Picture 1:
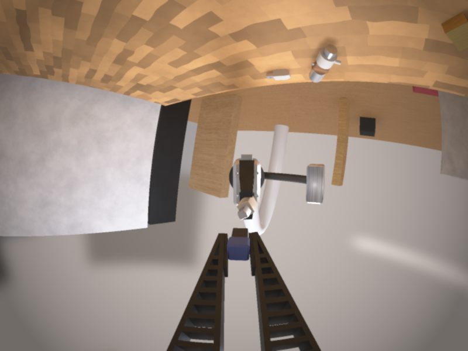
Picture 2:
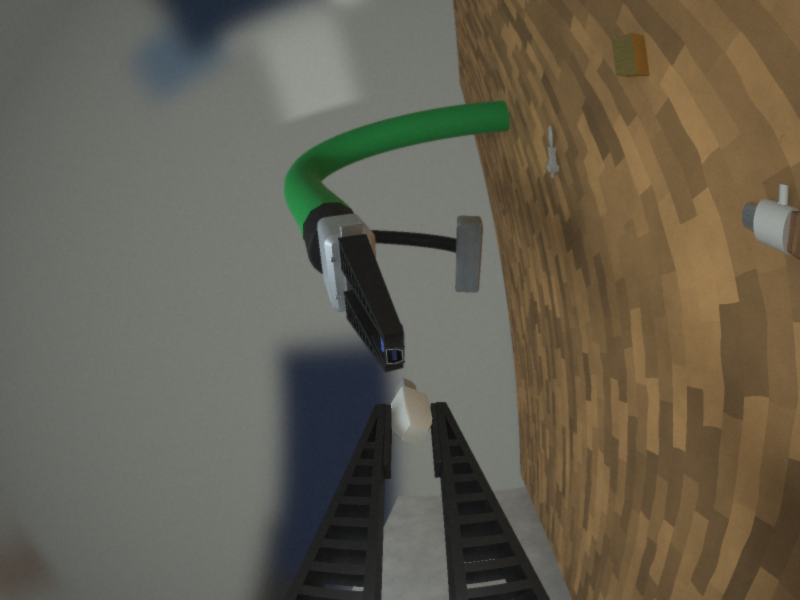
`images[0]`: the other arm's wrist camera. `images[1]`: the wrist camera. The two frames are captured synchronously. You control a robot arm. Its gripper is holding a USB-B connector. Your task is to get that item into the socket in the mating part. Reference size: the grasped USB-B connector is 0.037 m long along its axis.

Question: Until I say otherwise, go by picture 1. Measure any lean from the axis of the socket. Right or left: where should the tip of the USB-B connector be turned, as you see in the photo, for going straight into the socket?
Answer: right
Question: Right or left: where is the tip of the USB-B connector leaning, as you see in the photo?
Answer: left
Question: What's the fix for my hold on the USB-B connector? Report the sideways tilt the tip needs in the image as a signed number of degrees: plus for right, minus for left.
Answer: 10.6°
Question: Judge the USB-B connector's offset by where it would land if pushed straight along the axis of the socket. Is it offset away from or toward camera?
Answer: Toward
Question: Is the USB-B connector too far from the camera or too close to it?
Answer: Too close to the camera, by 3.3 mm.
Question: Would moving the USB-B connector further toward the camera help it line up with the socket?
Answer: No
